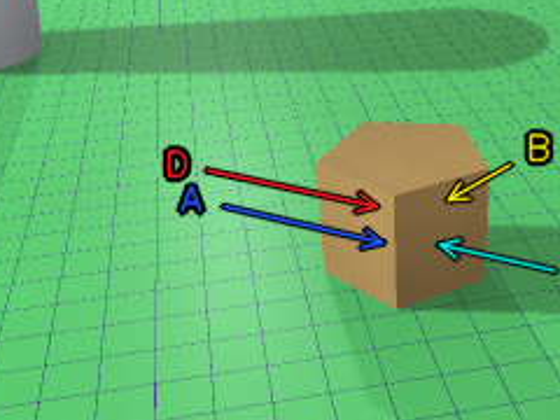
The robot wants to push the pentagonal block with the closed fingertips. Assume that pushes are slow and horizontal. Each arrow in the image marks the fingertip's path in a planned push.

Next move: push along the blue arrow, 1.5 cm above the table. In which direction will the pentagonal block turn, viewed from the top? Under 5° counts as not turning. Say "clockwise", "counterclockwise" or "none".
counterclockwise
